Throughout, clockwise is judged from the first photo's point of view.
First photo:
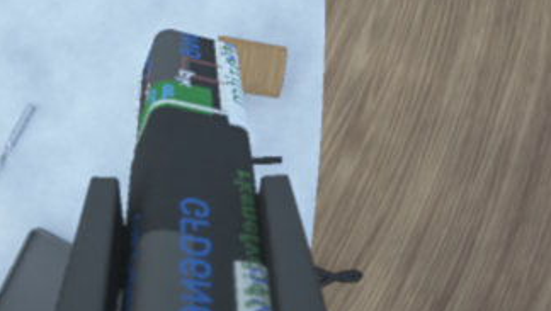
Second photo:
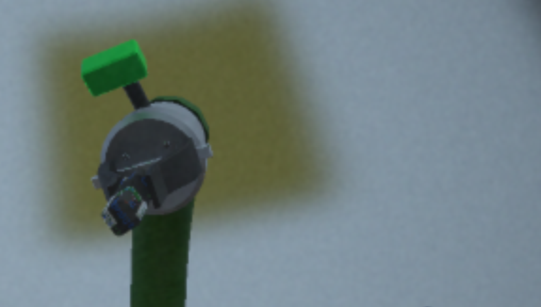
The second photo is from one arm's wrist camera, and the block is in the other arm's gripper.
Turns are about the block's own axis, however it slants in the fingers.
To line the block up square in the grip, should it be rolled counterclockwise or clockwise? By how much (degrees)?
Counterclockwise, 18°

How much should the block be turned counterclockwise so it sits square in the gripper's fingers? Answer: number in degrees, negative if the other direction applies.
18
